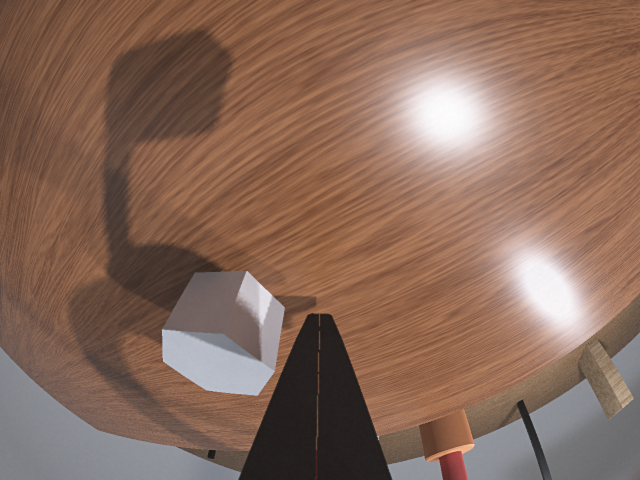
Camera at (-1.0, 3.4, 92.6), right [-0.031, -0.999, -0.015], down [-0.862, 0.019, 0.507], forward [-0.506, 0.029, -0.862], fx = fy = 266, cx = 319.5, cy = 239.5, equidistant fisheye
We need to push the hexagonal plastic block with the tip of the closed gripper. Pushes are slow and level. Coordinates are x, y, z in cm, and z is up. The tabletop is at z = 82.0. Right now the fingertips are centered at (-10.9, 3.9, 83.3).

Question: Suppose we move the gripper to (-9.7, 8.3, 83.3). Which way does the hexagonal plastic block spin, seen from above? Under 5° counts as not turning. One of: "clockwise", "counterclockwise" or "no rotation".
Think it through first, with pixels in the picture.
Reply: The push goes from (319, 317) to (230, 298).
In the picture, it goes mostly left.
The center of mass is at (223, 335). Projected to the push's height, it's at (227, 324).
The push's line passes above the center of mass.
Pushing left, above the center of mass, turns it counterclockwise.
Answer: counterclockwise
